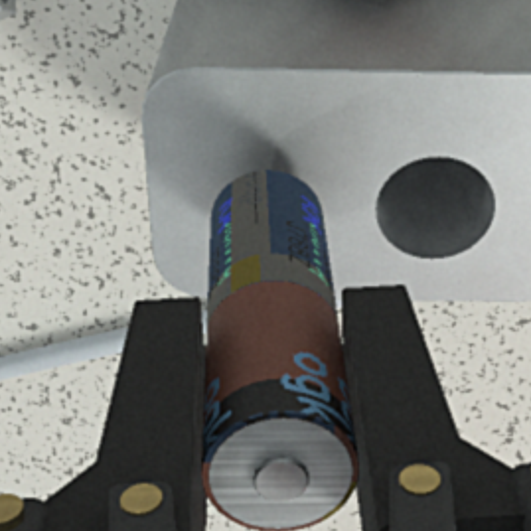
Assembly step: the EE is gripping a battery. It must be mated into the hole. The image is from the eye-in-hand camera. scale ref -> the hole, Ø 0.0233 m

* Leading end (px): (267, 219)
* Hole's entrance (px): (435, 209)
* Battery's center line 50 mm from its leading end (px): (275, 382)
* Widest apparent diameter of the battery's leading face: 112 px
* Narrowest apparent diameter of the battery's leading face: 97 px
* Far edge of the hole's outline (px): (434, 259)
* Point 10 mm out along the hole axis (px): (439, 237)
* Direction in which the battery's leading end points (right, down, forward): [-0.08, -0.48, 0.87]
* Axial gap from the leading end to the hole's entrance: 8 mm
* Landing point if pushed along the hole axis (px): (269, 198)
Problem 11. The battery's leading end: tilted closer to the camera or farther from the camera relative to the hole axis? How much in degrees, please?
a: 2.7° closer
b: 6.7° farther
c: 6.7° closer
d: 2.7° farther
d
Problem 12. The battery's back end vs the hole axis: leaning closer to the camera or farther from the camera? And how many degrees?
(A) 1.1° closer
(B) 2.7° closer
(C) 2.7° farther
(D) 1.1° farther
B
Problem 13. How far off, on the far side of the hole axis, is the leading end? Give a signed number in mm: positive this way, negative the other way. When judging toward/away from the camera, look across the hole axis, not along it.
-4
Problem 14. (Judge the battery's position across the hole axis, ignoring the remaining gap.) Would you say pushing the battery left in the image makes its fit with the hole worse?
Yes
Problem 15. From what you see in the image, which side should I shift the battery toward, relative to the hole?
The right
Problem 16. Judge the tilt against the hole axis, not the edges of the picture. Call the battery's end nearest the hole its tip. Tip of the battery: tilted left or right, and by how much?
Left by 4.5°
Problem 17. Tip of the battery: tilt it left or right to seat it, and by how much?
Right by 4.5°
